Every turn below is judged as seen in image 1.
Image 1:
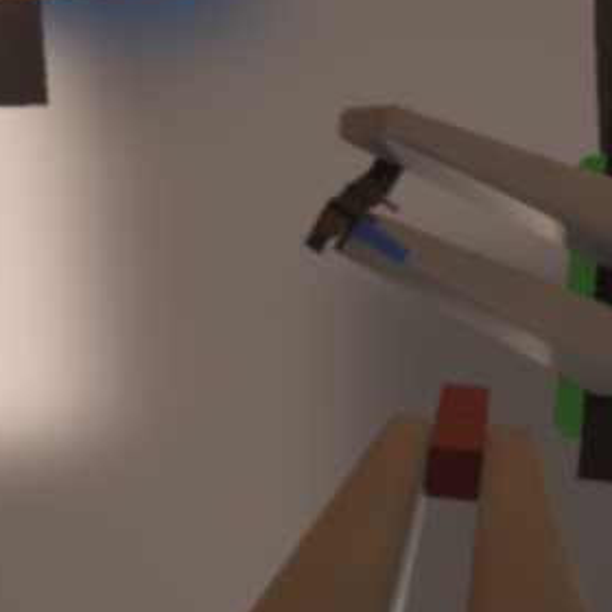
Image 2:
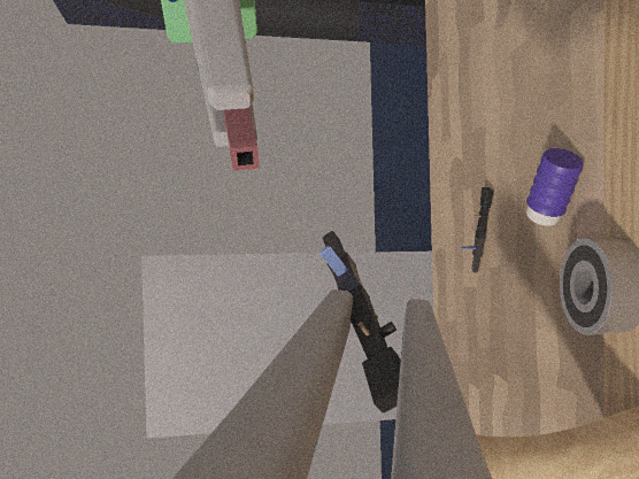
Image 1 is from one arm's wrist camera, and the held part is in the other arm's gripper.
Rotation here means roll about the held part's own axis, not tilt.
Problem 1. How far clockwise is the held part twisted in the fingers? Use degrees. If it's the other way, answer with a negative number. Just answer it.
29.8
